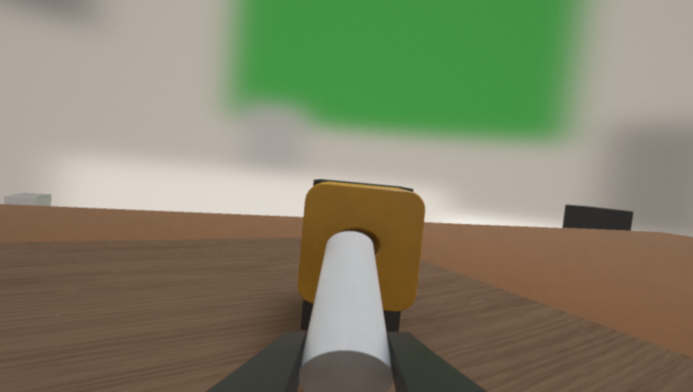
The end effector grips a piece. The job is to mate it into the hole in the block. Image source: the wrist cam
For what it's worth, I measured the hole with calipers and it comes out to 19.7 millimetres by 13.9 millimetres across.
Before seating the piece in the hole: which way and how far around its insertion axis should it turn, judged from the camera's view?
clockwise 5°
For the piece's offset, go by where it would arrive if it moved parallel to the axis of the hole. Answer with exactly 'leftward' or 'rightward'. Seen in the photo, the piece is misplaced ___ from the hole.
leftward
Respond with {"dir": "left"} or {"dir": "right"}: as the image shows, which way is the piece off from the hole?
{"dir": "left"}
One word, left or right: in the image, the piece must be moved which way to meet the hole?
right
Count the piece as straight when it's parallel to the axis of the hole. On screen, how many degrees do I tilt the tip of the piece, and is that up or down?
9°, down
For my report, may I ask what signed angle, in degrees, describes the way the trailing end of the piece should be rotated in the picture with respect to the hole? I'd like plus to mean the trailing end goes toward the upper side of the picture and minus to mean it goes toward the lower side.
+9°
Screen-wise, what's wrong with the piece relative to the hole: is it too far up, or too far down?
It's too far up on the screen.
